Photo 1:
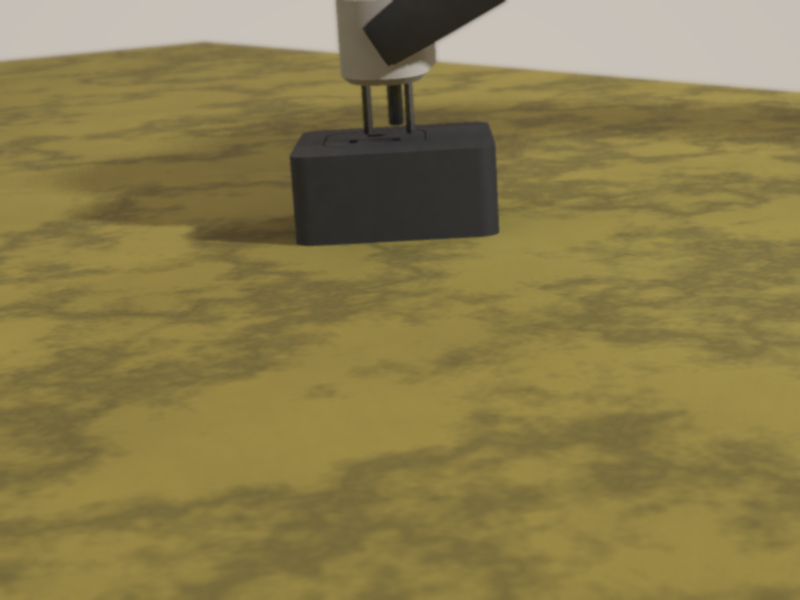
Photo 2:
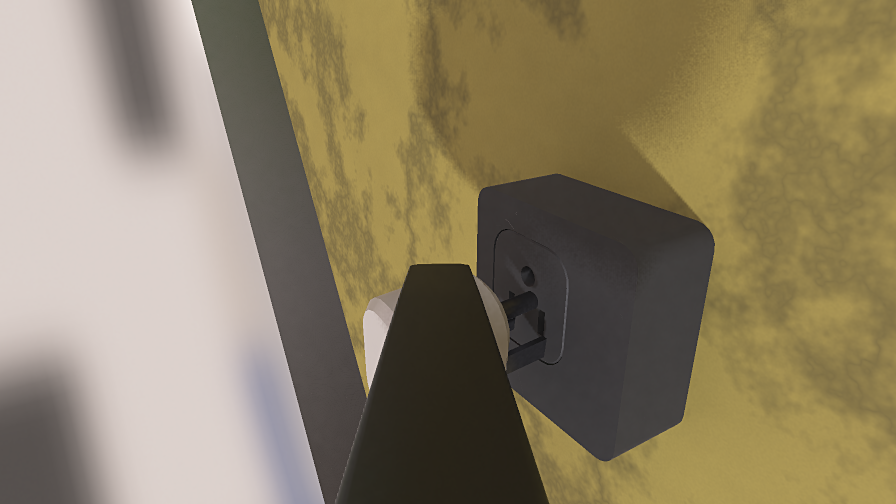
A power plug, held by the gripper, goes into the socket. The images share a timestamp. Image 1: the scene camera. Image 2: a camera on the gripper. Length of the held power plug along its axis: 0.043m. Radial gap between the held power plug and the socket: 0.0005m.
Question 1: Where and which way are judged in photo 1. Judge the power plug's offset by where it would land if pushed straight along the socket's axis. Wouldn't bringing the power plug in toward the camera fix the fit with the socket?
No

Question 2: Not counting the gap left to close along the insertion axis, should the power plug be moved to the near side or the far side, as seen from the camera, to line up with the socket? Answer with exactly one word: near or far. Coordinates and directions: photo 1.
far

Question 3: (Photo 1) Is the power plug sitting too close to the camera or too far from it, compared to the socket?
Too close

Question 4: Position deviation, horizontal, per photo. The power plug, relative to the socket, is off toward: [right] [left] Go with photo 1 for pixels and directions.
Right

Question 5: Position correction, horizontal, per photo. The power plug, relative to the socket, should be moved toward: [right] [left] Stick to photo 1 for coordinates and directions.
Left

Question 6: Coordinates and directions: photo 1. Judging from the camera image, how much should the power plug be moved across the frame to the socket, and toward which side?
6 mm toward the left

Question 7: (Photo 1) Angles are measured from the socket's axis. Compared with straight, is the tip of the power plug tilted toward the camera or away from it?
The tip is tilted 4° away from the camera.
